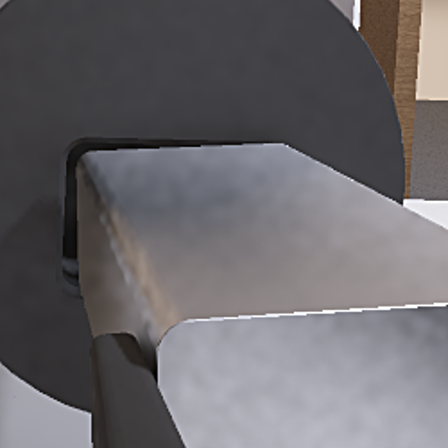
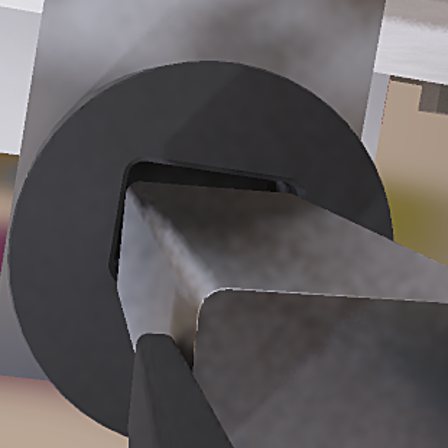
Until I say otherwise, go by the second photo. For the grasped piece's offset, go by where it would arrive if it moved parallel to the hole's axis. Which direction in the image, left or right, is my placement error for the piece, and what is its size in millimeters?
Left, 1.8 mm
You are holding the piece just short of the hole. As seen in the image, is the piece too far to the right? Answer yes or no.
No
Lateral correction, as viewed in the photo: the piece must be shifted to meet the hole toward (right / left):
Right
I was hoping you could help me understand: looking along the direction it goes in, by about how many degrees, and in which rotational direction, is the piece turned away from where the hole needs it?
4° counterclockwise
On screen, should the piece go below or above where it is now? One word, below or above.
above
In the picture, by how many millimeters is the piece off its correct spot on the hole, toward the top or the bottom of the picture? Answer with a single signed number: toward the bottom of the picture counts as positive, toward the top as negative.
+2.5 mm
